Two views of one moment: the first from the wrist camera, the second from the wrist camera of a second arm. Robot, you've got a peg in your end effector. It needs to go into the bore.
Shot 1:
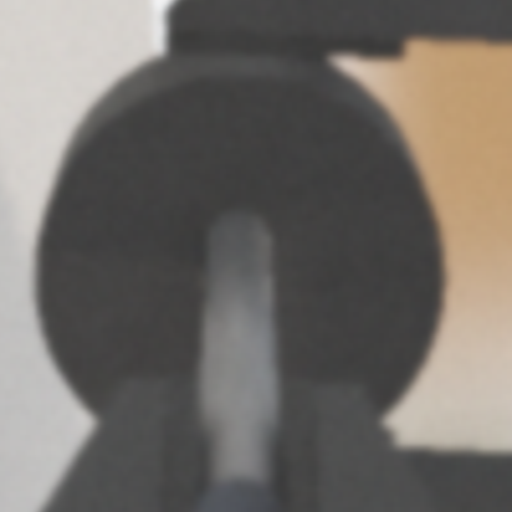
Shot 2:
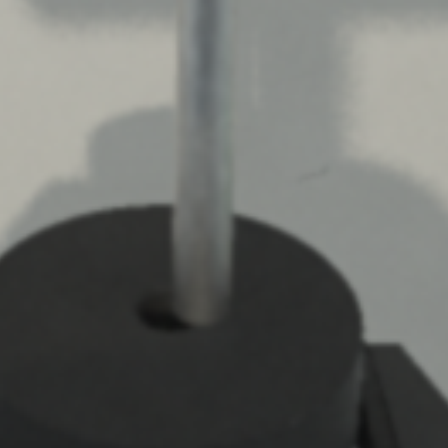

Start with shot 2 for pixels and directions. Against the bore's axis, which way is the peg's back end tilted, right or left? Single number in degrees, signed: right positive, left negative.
0
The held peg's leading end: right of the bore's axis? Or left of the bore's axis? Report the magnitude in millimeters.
2.9 mm right
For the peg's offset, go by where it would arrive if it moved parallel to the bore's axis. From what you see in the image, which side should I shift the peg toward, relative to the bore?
The left
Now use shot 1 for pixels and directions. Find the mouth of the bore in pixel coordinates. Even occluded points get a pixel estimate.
x=237, y=272
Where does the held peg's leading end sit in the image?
x=238, y=240
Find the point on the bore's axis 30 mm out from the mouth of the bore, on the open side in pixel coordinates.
x=240, y=403
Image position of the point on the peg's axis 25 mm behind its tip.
x=238, y=341
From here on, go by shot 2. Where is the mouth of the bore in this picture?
x=169, y=308
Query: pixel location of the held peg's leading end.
x=201, y=307
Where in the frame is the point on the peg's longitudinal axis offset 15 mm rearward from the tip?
x=204, y=161
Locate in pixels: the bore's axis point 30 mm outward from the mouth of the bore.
x=172, y=2
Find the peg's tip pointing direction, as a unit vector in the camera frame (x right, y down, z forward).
[0.00, 0.94, 0.35]
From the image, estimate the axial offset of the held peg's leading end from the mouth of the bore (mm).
0.2
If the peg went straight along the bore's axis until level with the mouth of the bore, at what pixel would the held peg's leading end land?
x=201, y=309
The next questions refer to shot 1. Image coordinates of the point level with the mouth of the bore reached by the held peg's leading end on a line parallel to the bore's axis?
x=238, y=239
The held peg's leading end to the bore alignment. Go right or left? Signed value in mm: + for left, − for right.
0.2
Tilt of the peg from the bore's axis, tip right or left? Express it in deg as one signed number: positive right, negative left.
0
